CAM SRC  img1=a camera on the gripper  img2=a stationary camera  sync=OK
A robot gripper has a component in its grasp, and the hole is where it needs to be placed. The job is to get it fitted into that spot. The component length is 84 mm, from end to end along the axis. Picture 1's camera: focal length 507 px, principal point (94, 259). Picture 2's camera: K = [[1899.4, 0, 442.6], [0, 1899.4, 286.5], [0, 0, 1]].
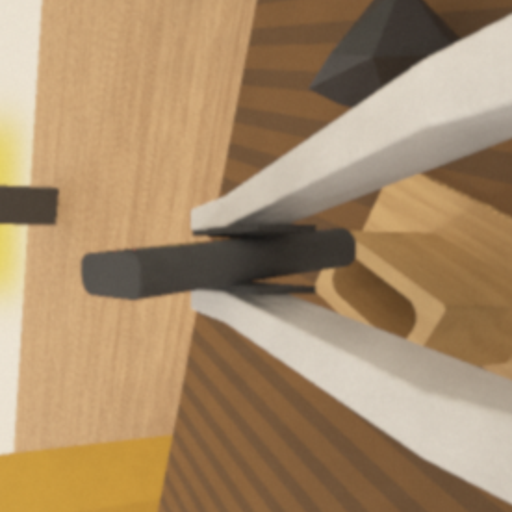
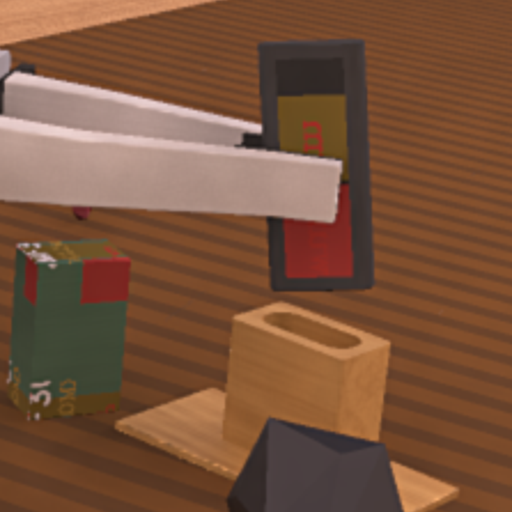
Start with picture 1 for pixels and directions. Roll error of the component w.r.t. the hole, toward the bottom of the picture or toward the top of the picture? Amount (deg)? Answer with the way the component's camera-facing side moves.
Up, 31°
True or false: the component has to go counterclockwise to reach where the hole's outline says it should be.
False.
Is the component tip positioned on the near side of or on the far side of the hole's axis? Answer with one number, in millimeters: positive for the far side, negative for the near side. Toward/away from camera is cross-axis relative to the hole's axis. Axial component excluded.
+3
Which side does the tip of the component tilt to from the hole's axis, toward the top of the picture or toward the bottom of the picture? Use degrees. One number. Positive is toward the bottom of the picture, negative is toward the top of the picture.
-6
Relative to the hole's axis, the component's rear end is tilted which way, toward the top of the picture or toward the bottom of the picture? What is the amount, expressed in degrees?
Down, 6°
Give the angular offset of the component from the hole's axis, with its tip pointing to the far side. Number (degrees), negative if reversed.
+9
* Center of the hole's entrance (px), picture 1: (370, 296)
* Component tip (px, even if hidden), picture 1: (312, 248)
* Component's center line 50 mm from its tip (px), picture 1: (200, 262)
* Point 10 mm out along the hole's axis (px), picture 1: (348, 297)
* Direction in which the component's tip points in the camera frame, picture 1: [0.89, -0.10, 0.45]
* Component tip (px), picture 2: (322, 287)
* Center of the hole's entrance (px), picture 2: (311, 329)
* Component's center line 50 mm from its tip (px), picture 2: (315, 142)
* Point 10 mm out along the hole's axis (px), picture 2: (314, 303)
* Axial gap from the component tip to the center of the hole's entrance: 22 mm
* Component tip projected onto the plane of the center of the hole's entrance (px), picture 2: (315, 348)
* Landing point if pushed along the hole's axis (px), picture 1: (361, 248)
